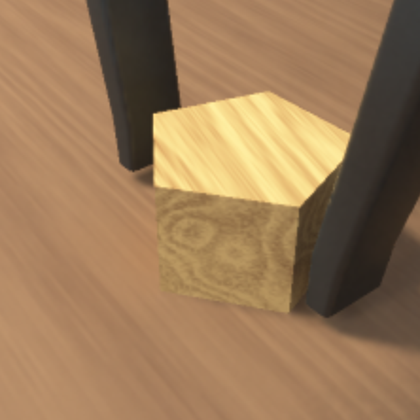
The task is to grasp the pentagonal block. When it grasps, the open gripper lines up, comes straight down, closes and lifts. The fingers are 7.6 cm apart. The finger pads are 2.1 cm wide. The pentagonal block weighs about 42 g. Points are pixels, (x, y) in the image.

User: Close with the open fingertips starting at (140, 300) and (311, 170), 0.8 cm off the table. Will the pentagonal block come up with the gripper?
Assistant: Yes.
